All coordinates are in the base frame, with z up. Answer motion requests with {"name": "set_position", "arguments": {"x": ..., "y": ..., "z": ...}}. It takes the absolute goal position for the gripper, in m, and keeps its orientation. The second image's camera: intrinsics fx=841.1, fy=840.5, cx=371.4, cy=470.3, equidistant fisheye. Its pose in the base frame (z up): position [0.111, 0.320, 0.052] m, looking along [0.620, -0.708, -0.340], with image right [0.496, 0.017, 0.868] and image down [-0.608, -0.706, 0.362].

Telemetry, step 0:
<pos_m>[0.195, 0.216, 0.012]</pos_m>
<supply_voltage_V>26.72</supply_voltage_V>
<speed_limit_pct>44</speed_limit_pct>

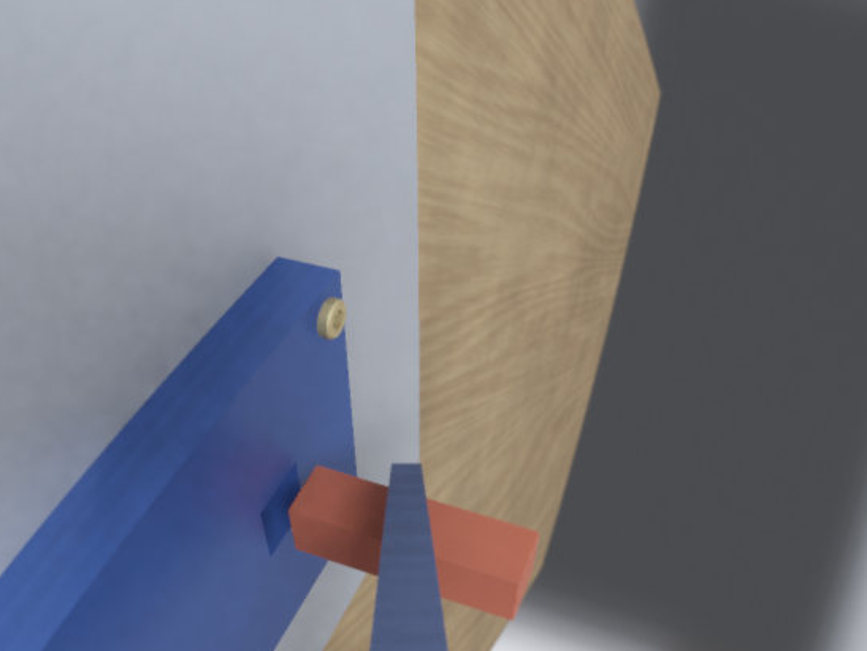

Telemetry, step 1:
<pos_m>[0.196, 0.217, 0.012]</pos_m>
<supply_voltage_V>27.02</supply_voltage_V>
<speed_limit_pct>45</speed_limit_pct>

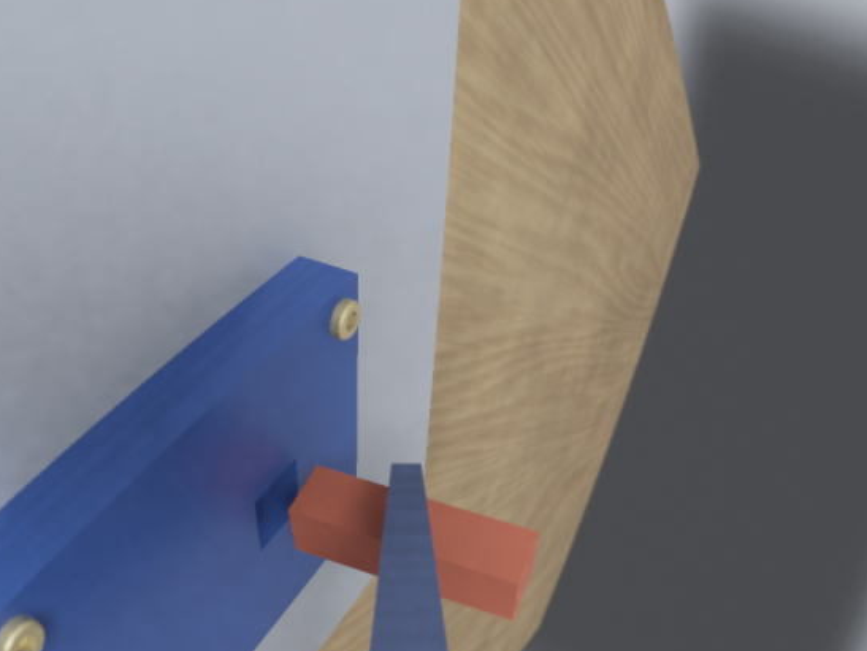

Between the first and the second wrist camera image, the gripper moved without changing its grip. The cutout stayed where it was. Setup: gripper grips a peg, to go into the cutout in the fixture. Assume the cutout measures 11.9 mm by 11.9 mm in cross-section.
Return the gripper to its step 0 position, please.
{"name": "set_position", "arguments": {"x": 0.195, "y": 0.216, "z": 0.012}}
